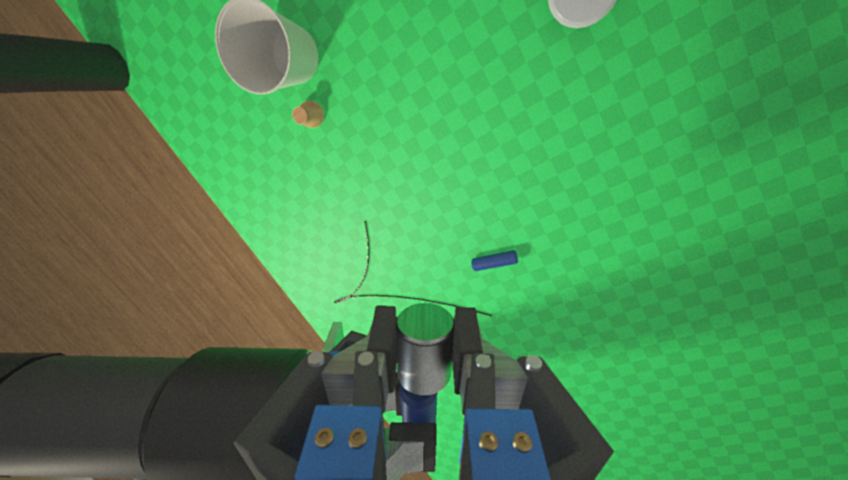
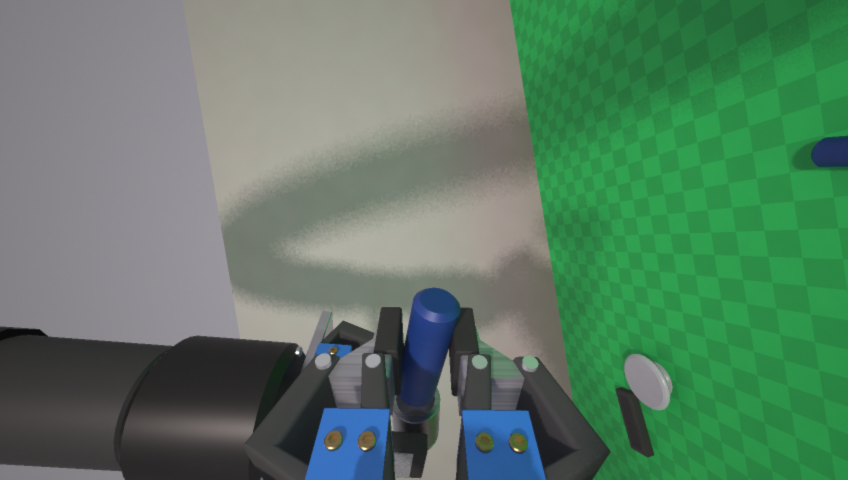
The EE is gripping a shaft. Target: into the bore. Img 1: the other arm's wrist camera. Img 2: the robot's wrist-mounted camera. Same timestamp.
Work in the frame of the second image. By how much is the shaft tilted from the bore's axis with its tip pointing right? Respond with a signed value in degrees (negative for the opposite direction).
-9

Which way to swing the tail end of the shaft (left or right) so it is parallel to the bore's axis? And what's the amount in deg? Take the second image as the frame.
9° left

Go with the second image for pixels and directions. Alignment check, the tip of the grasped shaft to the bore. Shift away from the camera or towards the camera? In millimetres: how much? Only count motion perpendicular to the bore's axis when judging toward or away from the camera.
2 mm away

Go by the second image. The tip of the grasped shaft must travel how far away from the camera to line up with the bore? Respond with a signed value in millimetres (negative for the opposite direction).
2

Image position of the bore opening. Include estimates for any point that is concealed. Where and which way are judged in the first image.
(424, 372)

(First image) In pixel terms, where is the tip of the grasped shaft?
(418, 386)

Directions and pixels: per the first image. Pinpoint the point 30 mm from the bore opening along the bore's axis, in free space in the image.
(423, 419)

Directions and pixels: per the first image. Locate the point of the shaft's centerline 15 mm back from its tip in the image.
(419, 405)

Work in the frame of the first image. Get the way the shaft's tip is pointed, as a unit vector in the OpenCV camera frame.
[0.00, -0.80, -0.60]

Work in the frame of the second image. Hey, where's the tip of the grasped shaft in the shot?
(415, 390)

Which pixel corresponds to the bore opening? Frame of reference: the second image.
(415, 398)

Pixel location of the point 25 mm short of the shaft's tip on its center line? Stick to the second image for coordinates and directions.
(425, 351)

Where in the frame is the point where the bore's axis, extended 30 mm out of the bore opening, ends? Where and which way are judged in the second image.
(414, 353)

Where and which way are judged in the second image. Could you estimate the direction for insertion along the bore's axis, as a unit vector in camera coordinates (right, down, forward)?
[0.00, 0.83, 0.55]

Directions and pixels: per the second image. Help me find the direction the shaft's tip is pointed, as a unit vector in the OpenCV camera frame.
[-0.16, 0.83, 0.54]

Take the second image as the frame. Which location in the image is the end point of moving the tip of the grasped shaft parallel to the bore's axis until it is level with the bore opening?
(415, 403)

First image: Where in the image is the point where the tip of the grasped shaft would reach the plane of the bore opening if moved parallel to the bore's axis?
(418, 371)

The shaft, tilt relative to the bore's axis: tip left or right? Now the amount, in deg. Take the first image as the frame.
1° left
